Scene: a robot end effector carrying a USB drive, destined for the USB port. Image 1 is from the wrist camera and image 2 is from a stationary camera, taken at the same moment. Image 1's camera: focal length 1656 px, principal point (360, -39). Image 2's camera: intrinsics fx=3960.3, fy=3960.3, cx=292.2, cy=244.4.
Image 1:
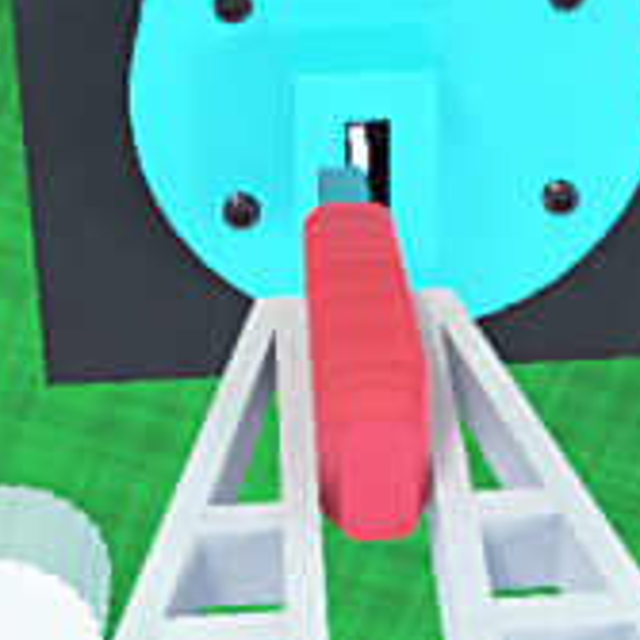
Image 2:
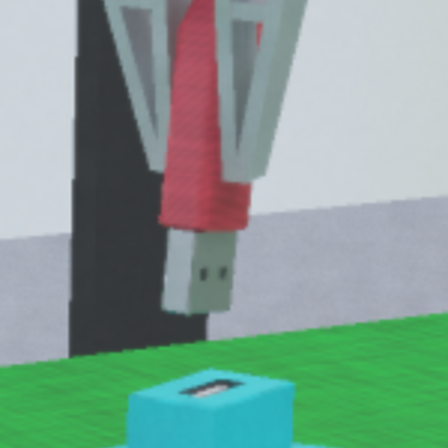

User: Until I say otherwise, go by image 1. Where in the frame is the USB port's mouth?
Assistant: (368, 174)
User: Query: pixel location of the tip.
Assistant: (341, 224)
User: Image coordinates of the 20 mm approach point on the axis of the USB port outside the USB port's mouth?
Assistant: (382, 275)
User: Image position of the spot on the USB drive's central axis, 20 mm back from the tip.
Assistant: (354, 315)
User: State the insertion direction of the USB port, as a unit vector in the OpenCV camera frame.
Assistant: [-0.06, -0.33, 0.94]
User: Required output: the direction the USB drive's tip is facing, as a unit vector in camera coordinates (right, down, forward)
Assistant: [-0.07, -0.22, 0.97]
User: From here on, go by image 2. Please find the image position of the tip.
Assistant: (196, 310)
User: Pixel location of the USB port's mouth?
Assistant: (211, 387)
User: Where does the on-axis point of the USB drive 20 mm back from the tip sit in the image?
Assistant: (209, 172)
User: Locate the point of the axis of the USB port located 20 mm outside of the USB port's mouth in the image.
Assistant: (216, 250)
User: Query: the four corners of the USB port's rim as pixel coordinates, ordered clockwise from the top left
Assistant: (175, 392), (220, 378), (248, 382), (203, 397)
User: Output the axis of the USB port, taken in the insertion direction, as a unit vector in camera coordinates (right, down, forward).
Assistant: [-0.03, 0.98, 0.18]
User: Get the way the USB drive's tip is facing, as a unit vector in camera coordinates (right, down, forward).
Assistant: [-0.10, 0.99, 0.09]
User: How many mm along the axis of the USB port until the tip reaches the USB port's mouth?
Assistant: 11 mm
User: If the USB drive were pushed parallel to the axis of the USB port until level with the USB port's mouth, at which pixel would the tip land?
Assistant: (193, 384)
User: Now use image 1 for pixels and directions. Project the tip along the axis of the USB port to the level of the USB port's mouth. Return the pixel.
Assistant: (336, 173)
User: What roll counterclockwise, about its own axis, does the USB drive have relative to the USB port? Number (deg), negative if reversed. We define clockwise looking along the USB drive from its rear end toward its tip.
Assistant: 0.0
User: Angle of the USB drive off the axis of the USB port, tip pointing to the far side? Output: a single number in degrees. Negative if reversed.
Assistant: 6.4
